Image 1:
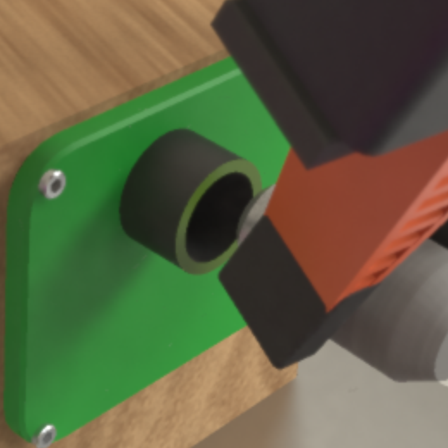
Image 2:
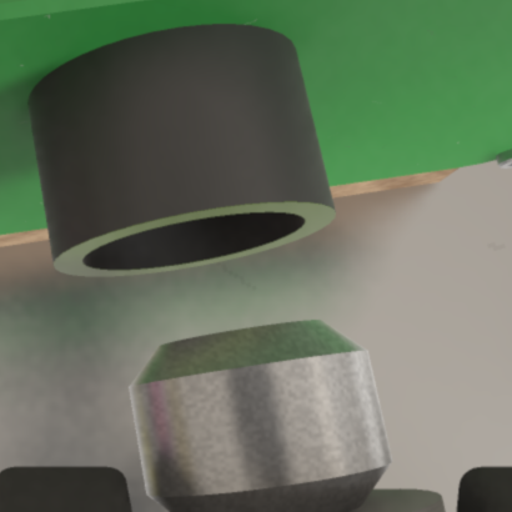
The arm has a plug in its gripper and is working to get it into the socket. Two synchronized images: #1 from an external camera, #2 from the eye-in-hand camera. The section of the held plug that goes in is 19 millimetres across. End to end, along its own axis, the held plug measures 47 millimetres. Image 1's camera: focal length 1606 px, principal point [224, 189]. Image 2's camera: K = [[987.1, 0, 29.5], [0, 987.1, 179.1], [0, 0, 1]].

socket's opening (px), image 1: [219, 217]
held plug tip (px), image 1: [260, 216]
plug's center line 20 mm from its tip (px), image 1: [342, 266]
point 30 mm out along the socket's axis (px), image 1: [340, 287]
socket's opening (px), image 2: [192, 243]
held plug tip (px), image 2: [238, 334]
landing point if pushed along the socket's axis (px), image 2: [217, 230]
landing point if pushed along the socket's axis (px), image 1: [226, 197]
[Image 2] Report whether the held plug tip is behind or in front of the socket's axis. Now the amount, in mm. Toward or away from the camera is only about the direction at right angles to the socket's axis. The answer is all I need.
in front, 3.6 mm
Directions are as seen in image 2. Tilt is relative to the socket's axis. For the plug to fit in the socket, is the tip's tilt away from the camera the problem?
No
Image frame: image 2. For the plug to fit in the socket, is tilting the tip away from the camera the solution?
Yes
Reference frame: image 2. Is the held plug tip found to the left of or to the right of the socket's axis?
right
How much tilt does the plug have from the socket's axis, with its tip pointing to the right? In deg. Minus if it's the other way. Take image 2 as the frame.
+1
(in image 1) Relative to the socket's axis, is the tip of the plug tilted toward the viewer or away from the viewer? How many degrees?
toward, 1°
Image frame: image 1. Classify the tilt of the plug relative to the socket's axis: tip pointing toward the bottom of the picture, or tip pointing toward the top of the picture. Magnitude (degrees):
up, 2°
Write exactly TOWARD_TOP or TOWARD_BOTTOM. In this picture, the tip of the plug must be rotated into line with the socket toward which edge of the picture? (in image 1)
TOWARD_BOTTOM
